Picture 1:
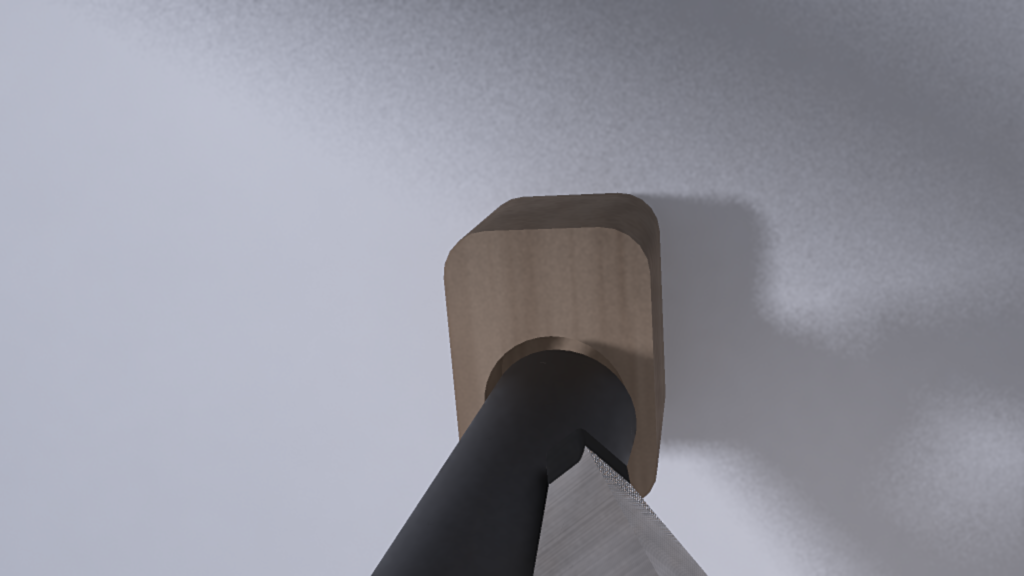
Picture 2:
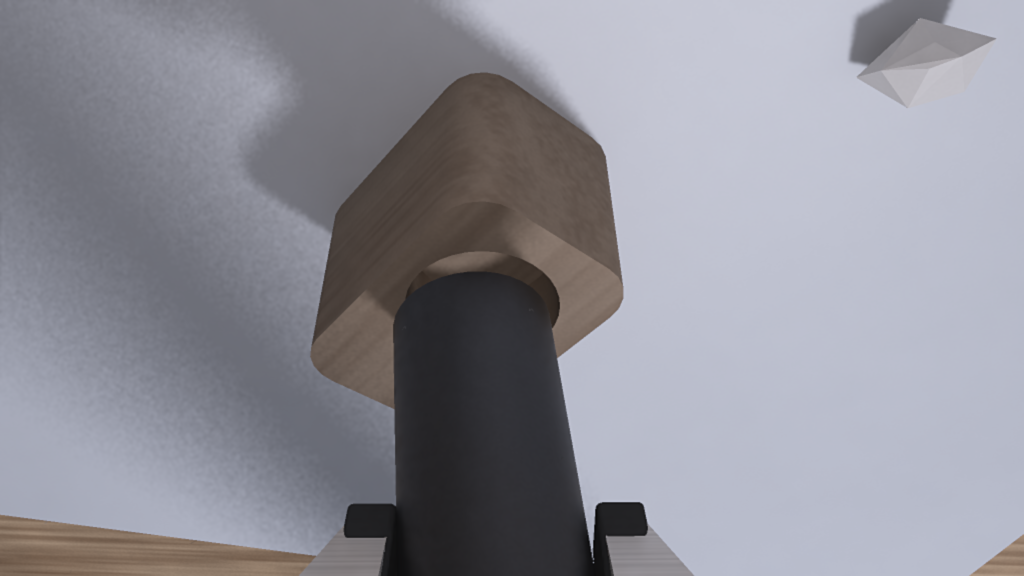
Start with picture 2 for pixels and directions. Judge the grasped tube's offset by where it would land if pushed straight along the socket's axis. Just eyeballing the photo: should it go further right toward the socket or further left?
It should go further right.
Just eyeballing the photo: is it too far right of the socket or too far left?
It's too far left.
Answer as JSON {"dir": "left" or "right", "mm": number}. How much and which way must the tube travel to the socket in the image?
{"dir": "right", "mm": 2}
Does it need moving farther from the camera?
Yes.
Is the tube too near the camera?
Yes
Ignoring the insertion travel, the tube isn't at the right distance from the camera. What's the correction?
Move it farther from the camera.
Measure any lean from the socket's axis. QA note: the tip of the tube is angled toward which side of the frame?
Left
